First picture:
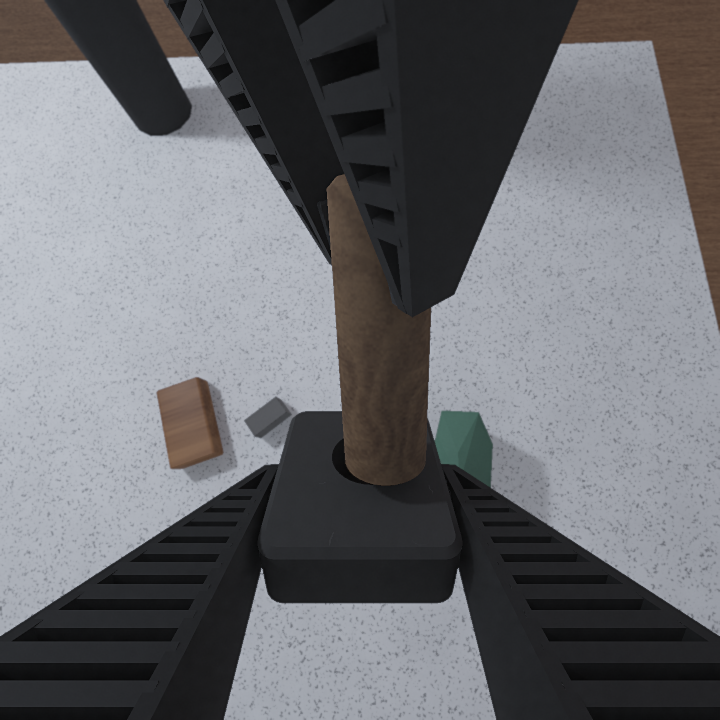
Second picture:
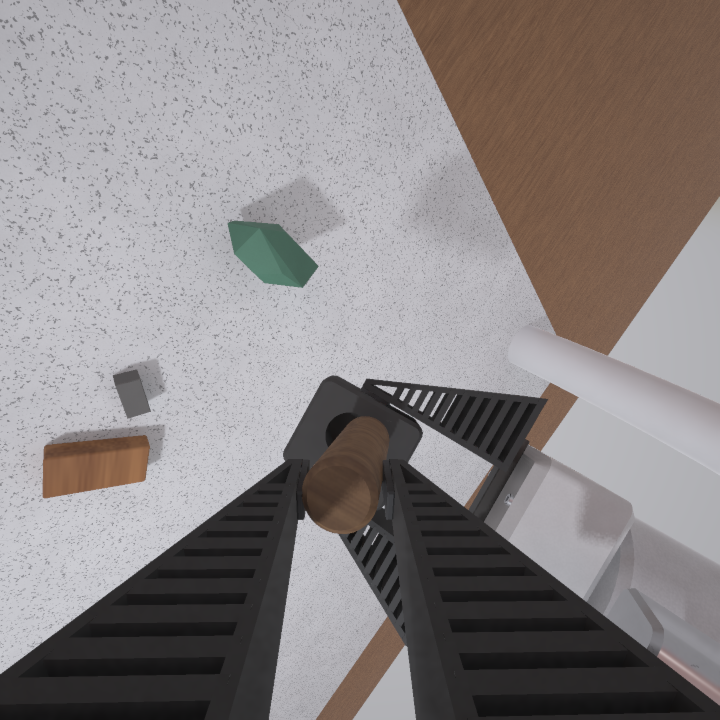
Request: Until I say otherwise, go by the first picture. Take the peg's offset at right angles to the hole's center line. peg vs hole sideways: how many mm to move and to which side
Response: 4.3 mm, left
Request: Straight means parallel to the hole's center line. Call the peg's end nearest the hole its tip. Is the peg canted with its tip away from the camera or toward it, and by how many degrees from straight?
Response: Tip toward the camera, 5°
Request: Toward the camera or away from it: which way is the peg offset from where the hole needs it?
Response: Toward
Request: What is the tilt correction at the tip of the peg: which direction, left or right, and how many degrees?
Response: Left, 3°
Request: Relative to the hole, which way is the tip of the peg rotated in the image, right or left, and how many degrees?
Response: Right, 3 degrees
